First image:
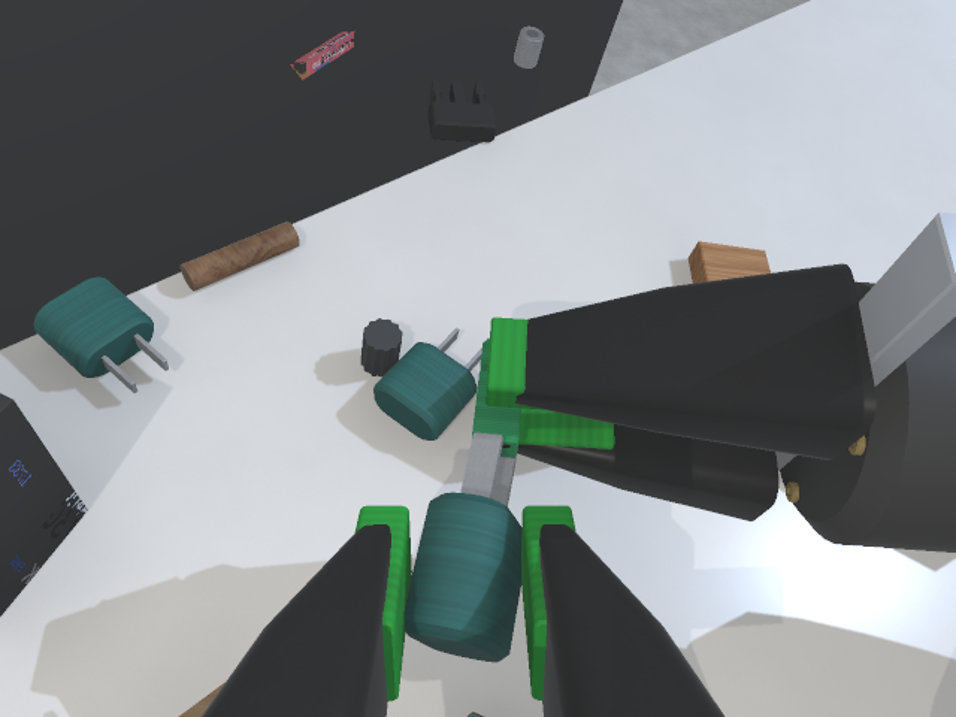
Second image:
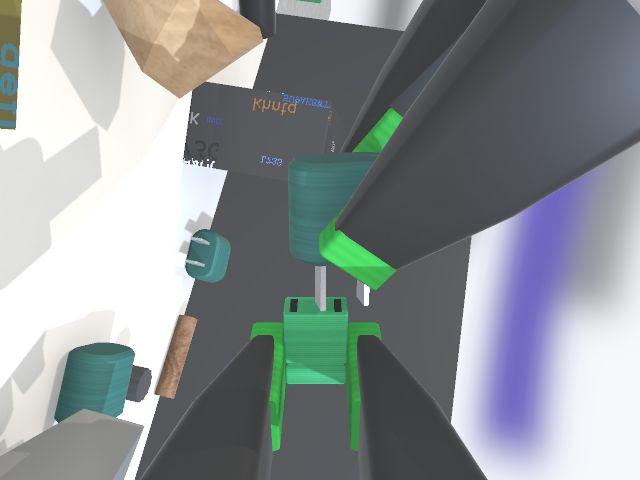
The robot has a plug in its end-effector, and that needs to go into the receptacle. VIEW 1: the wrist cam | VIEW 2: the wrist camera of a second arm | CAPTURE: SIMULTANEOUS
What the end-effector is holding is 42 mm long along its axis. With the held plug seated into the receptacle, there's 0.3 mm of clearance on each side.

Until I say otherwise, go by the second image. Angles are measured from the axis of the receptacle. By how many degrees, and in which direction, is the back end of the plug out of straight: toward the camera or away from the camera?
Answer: 5°, away from the camera
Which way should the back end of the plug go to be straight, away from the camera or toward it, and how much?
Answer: Toward the camera, 5 degrees.
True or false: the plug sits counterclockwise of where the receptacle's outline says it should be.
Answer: True.
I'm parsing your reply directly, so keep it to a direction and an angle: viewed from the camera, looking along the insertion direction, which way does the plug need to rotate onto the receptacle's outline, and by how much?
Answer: clockwise 15°
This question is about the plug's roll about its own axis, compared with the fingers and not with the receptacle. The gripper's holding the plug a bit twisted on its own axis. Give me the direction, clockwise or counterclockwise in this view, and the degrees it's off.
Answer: Counterclockwise, 15°
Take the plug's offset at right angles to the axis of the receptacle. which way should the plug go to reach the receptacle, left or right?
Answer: left
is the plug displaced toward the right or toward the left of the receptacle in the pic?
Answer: toward the right
